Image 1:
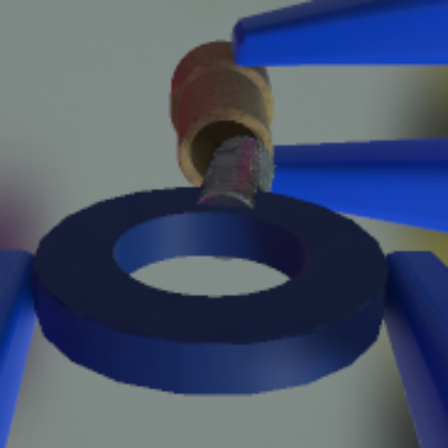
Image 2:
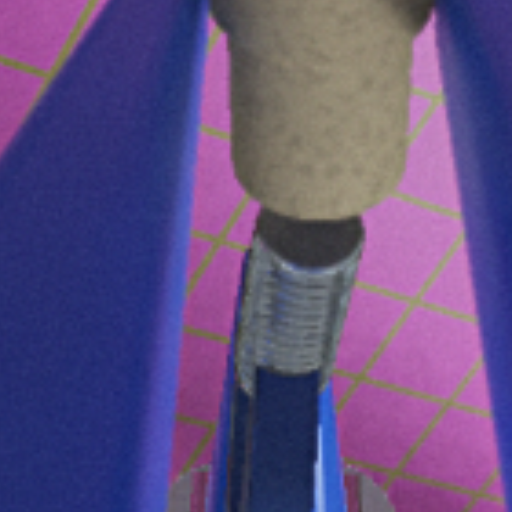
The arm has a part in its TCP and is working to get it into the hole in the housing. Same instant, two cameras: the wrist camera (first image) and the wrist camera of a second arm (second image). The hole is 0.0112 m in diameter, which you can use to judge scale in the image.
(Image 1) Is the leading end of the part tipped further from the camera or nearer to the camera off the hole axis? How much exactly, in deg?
further, 8°
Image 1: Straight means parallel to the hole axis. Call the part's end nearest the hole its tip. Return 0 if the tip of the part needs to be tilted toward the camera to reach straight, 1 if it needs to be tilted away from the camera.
0
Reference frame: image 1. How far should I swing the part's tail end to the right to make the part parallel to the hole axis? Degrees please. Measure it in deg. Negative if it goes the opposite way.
8
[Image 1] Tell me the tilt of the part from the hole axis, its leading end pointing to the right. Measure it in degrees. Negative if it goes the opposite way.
8
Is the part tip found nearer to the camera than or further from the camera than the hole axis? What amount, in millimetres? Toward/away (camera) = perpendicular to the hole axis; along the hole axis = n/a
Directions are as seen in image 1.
nearer, 0.4 mm
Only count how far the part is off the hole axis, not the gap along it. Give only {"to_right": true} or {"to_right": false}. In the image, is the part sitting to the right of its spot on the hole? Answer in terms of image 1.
{"to_right": true}
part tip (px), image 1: (243, 166)
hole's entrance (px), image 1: (225, 154)
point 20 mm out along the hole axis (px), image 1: (229, 218)
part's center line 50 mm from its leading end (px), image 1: (191, 331)
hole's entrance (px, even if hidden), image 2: (318, 159)
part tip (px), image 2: (311, 224)
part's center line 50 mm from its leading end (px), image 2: (256, 490)
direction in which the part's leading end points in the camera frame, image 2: [0.11, -0.75, -0.65]
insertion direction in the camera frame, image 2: [0.00, -0.85, -0.53]
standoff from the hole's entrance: 5.3 mm
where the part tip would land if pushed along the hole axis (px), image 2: (311, 180)
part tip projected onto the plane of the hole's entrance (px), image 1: (241, 150)
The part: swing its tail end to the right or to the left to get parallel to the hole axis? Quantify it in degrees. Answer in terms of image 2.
right, 7°
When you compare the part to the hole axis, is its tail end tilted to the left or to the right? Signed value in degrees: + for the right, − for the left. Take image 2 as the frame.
-7
